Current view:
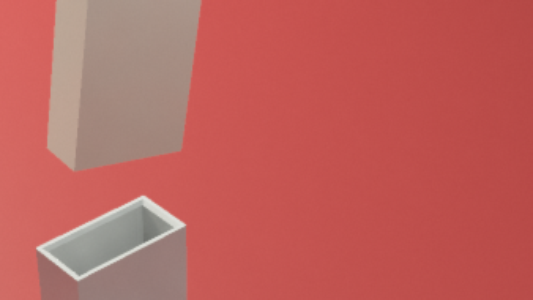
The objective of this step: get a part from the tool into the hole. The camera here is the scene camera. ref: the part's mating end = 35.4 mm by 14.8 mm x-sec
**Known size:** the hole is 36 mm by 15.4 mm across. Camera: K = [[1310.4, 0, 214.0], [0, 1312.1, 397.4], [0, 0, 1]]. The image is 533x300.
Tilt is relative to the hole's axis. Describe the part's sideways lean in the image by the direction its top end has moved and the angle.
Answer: Right, 8°
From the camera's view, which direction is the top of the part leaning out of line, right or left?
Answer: Right
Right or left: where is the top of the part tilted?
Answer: right
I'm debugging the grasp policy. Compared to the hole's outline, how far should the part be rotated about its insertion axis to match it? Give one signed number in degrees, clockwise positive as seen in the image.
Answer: -6°
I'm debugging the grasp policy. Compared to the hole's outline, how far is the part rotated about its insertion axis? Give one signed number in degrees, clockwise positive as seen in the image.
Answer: 6°
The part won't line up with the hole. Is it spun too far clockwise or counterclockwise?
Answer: It's spun 6° too far clockwise.
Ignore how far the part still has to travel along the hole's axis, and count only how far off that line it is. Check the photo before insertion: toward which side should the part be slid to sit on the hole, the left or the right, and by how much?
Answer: The left, 2 mm
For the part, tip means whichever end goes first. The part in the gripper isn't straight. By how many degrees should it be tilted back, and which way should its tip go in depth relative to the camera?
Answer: 6°, tip away from the camera
